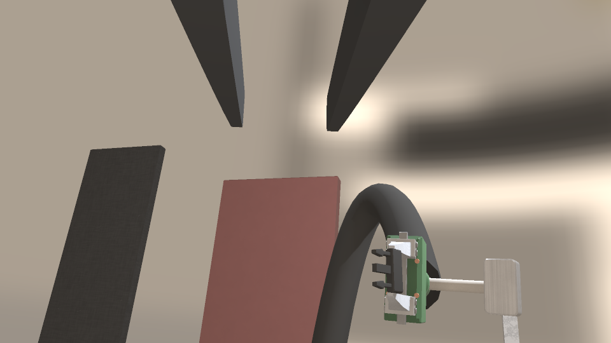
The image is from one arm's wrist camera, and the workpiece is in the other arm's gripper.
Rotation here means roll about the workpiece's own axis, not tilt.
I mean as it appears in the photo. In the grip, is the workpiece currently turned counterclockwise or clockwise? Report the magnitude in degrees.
Counterclockwise, 5°
